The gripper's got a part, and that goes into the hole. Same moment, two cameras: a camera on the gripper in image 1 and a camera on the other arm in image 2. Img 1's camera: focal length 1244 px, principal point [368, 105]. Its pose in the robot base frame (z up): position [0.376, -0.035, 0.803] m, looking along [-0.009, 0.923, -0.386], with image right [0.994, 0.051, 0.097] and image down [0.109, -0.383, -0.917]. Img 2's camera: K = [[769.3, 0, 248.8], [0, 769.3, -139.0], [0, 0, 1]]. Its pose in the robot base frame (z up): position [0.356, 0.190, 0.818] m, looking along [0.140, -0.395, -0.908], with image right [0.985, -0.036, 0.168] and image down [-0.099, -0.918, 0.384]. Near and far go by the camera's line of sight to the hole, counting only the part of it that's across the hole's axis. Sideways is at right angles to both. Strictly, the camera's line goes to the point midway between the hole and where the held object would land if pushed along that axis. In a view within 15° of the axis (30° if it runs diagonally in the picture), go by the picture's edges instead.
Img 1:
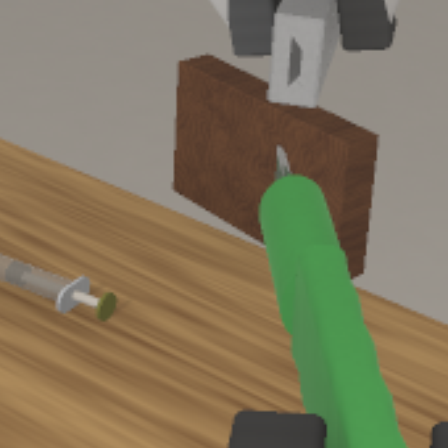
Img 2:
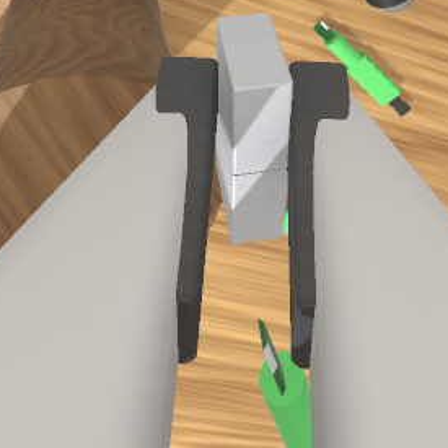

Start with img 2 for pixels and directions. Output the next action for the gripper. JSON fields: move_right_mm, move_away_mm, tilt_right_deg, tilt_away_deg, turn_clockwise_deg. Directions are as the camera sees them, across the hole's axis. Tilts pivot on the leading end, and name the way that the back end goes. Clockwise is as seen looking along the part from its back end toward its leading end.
{"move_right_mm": -2.6, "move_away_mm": -0.6, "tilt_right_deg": -17, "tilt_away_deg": 0, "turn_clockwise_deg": 2}
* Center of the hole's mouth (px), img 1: [295, 62]
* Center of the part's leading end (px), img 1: [280, 164]
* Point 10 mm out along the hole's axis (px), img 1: [282, 95]
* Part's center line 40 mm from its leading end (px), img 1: [340, 386]
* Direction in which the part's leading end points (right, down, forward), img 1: [-0.18, -0.39, 0.90]
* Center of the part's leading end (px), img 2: [263, 333]
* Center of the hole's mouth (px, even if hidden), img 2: [248, 199]
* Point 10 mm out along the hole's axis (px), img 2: [246, 253]
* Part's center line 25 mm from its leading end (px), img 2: [304, 433]
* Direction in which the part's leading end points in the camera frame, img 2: [-0.27, -0.87, -0.41]
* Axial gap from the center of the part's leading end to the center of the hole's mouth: 27.2 mm
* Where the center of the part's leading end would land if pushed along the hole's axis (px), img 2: [269, 197]
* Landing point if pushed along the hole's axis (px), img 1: [316, 65]
